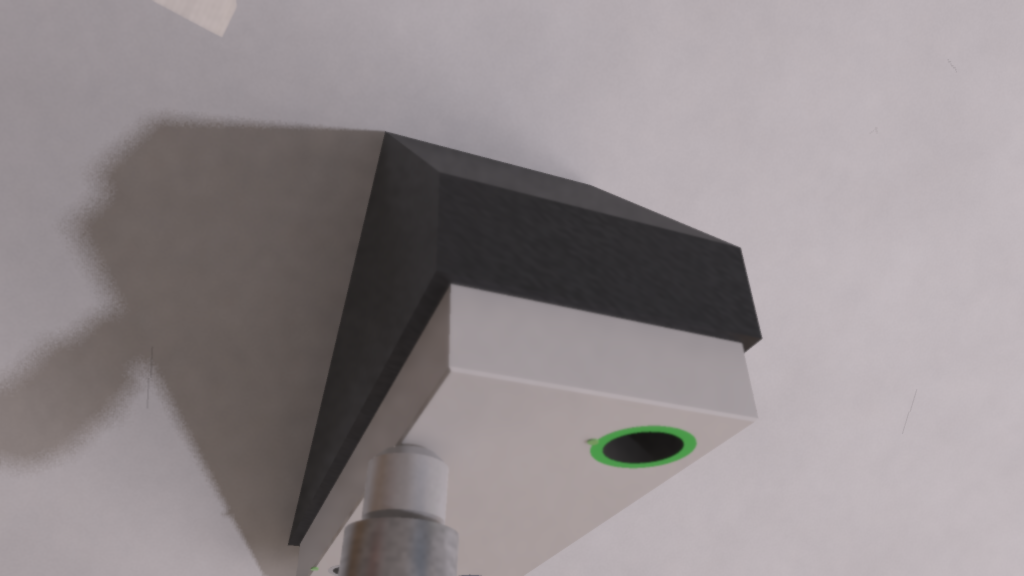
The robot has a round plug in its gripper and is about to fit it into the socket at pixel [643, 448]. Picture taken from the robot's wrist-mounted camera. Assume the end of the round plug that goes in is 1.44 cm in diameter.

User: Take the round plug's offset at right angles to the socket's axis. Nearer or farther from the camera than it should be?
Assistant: nearer
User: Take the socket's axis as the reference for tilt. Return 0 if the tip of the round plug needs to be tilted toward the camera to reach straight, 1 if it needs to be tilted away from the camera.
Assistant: 1
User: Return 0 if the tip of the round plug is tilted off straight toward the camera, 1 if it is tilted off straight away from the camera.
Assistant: 0
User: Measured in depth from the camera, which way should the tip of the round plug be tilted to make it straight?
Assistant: Away from the camera
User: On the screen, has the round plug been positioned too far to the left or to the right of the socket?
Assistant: It has been positioned too far to the left.
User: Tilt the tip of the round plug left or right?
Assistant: Left
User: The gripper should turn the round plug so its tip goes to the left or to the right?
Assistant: So the tip goes to the left.
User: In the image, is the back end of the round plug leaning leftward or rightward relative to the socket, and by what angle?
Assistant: Leftward, 3°
